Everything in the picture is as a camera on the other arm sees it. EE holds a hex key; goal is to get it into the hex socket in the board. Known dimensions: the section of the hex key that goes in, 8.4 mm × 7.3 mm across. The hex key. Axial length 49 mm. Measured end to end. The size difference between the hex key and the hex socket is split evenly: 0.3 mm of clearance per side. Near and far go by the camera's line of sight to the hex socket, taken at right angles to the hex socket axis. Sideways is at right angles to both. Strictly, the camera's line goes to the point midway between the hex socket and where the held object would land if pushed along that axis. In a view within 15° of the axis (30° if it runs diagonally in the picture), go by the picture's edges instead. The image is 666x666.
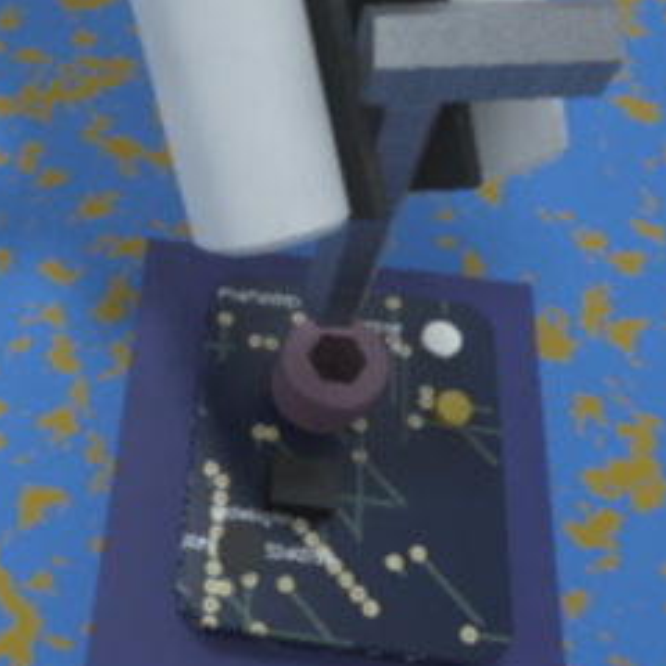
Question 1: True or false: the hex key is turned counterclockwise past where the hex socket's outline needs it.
True

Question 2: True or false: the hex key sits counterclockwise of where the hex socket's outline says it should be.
True.

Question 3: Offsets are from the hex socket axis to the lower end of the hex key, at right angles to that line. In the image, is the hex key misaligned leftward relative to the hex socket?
Yes

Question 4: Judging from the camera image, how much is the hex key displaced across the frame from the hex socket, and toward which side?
4.1 mm toward the left

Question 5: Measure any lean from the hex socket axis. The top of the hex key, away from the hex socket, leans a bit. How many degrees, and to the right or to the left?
4° to the left

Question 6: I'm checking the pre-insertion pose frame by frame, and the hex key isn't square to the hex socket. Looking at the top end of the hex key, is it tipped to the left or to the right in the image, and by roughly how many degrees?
To the left, about 4°

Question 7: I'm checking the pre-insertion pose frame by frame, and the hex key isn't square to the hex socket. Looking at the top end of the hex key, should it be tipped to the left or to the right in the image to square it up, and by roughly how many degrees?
To the right, about 4°
